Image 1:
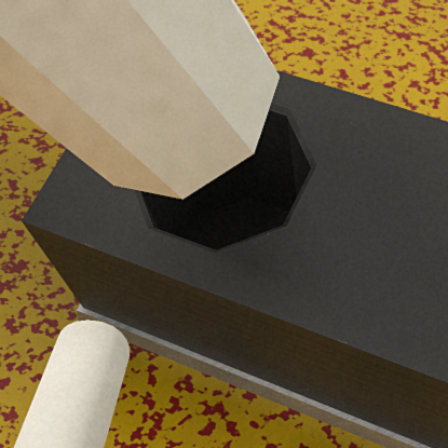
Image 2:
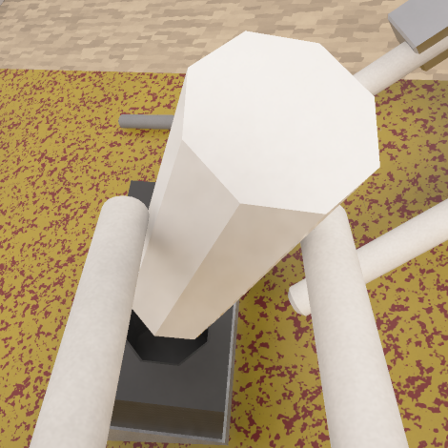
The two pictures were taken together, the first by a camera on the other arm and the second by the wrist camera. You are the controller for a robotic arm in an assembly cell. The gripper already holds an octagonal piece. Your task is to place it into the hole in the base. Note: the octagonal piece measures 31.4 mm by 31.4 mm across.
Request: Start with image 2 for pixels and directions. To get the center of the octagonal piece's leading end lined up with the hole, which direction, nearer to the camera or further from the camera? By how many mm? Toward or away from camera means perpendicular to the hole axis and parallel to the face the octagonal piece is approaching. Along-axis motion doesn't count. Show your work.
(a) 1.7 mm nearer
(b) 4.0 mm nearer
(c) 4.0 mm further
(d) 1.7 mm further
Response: Image 2: tip at (177, 289), hole at (166, 319)
Image 1: tip at (179, 101), hole at (220, 167)
Let g be the gap along the axis, d the offset away from image 2's camera, and s the offset to the right in image 2
s ≈ 5.3 mm
In image 2 it looks 8.8 mm out along the axis: 0.39 g + 0.92 d - 0.03 s = 8.8
In image 1 it looks 11.7 mm out along the axis: 0.56 g - 0.33 d - 0.76 s = 11.7
Solving: g = 27.1 mm, d = -1.7 mm
So: d

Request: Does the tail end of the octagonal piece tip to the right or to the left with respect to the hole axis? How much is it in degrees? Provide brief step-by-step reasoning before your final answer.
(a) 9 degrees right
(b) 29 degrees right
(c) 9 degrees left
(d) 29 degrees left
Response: Tip at (177, 289)
50 mm back along its center line: (207, 241)
If it were straight, that would be at (169, 206)
The difference has a component of 31.7 px to the right
At about 3.87 px/mm, that's 31.7 / 3.87 = 8.2 mm
Its tail end leans asin(8.2 / 50) = 9° that way, so its tip points to the left
So: a

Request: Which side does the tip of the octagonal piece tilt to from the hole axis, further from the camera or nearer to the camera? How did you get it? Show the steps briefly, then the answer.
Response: Tip at (177, 289)
50 mm back along its center line: (207, 241)
If it were straight, that would be at (169, 206)
The difference has a component of 36.0 px nearer to the camera
At about 3.3 px/mm, that's 36.0 / 3.3 = 10.9 mm
Its tail end leans asin(10.9 / 50) = 13° that way, so its tip points further from the camera
So: Further

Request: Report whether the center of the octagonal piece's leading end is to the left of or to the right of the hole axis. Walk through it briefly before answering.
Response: Tip at (177, 289), hole at (166, 319)
Gap along the axis ≈ 27.0 mm
Pushed straight in, it lands at (181, 321)
Its miss has a component of 14.3 px to the right
Scale that way ≈ 2.7 px/mm
Offset = 14.3 / 2.7 = 5.3 mm
So: Right
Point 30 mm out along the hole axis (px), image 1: (192, 63)
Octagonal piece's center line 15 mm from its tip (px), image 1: (135, 52)
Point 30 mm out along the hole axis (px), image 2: (161, 283)
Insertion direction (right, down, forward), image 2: [0.02, 0.58, 0.82]
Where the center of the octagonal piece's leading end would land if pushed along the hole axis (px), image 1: (206, 190)

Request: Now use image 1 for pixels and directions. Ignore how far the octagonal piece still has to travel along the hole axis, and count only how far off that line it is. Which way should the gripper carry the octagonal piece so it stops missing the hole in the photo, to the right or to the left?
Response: It should carry it to the right.
